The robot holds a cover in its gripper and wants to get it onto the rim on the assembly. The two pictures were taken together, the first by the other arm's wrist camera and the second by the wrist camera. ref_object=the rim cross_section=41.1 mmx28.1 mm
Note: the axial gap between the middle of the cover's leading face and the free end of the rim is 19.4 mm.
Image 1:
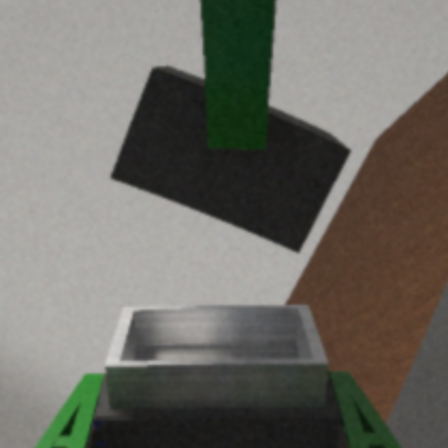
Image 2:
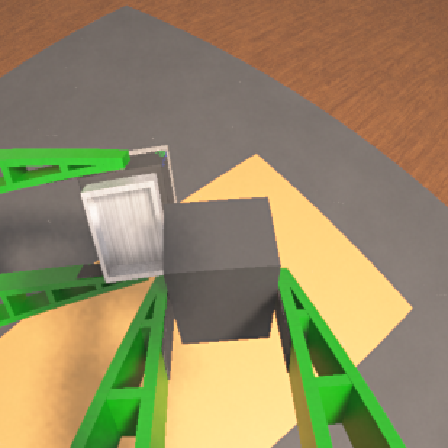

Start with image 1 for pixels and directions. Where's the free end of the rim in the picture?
[216, 331]

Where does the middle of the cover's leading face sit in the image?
[208, 199]

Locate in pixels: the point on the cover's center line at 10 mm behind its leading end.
[225, 162]

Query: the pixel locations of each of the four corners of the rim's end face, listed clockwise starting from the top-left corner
[123, 307], [308, 305], [328, 364], [104, 366]

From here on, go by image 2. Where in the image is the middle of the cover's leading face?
[218, 244]

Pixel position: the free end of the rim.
[127, 235]

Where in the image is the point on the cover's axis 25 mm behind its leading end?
[224, 307]

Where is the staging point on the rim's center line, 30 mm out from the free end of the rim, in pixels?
[115, 275]

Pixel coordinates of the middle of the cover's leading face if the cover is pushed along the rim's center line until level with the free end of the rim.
[216, 220]

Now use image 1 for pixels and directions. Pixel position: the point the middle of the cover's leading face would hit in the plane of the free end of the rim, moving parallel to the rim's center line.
[210, 274]

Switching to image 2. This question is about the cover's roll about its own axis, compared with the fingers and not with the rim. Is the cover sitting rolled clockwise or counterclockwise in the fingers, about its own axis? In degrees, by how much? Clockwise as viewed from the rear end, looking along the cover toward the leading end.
0°

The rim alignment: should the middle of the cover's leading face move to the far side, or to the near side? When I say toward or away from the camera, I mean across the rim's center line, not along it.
Far side

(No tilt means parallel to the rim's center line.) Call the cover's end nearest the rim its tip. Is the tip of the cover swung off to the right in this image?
No.

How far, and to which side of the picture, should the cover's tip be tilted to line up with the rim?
5° to the right

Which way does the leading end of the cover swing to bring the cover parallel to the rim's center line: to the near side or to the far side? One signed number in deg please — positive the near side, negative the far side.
-23

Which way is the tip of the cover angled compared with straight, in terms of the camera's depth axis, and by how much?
Toward the camera, 23°

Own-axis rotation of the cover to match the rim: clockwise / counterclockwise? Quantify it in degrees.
Counterclockwise, 2°

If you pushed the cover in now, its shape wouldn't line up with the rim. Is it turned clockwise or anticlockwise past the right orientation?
It's turned clockwise past it.

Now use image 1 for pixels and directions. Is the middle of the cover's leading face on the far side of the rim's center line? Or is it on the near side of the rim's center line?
Far side

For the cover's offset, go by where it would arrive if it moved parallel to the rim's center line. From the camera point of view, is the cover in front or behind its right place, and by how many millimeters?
Behind, 34.9 mm
